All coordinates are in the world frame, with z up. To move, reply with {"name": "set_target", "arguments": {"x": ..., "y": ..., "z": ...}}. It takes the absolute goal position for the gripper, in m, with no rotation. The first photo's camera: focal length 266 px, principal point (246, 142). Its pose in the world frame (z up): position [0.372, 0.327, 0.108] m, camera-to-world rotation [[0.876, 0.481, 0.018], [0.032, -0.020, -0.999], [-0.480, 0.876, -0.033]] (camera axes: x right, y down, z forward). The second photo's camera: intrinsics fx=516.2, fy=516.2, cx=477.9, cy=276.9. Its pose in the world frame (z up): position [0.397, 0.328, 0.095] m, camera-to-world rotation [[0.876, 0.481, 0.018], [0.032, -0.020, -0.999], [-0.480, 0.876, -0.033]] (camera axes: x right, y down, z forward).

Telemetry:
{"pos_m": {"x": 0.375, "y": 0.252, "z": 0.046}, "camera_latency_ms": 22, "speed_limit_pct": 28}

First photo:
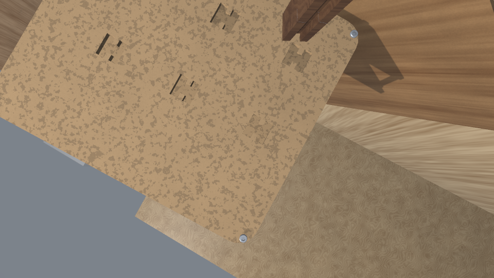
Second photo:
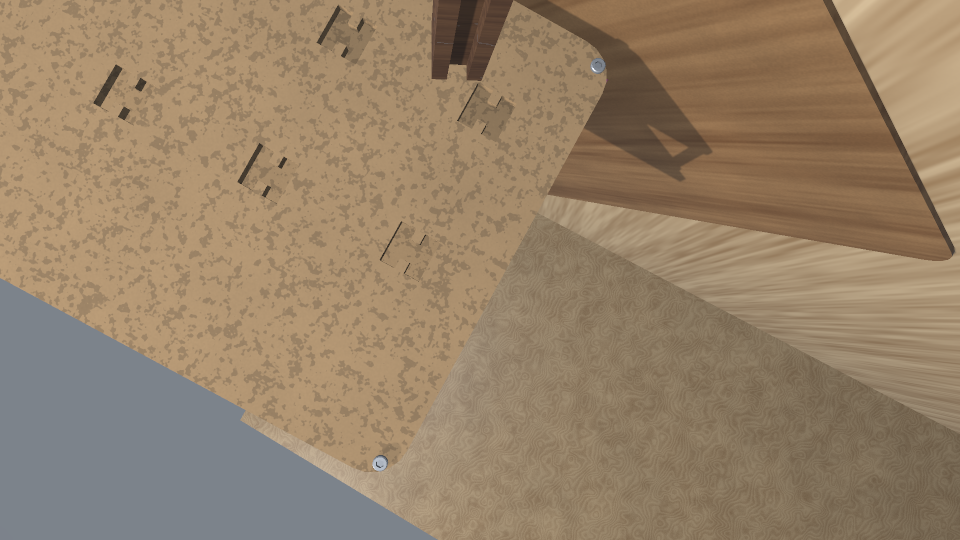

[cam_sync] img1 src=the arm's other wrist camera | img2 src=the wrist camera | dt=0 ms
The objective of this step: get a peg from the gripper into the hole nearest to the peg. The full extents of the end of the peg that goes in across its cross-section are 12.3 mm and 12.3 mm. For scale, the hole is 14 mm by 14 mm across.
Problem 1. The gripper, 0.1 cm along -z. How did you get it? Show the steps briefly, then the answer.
Now at {"x": 0.375, "y": 0.252, "z": 0.046}
Move by {"x": 0.000, "y": 0.000, "z": -0.001}
x: 0.375 + 0.000 = 0.375
y: 0.252 + 0.000 = 0.252
z: 0.046 - 0.001 = 0.045
Final answer: {"name": "set_target", "arguments": {"x": 0.375, "y": 0.252, "z": 0.045}}
